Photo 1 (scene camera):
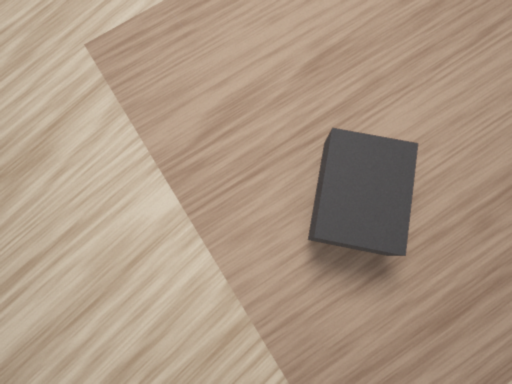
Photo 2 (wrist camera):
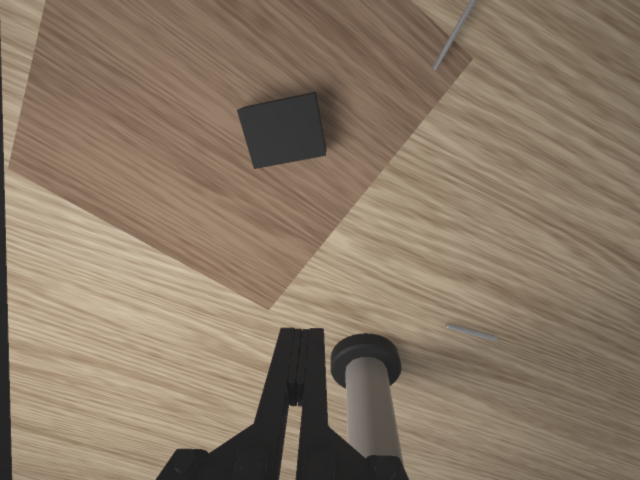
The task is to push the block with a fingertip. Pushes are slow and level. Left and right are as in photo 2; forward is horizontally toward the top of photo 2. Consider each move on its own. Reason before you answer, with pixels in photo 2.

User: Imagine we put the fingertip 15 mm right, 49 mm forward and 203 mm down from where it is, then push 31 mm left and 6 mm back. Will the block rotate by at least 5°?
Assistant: Center of mass: [284, 130]
Path: [339, 118] to [303, 125]
Looking along the push, its line passes 1 mm right of the center of mass.
That leaves almost no lever to turn it.
Answer: No

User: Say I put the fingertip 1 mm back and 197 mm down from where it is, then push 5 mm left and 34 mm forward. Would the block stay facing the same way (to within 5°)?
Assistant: Center of mass: [284, 130]
Path: [321, 178] to [315, 139]
Looking along the push, its line passes 26 mm right of the center of mass.
Pushing on the right turns it counterclockwise.
Answer: No.

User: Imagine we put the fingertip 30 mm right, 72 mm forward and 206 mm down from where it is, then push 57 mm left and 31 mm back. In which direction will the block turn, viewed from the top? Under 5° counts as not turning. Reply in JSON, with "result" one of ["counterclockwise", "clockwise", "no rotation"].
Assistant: Center of mass: [284, 130]
Path: [358, 88] to [290, 127]
The line of the push goes through the center of mass.
That leaves almost no lever to turn it.
Answer: {"result": "no rotation"}
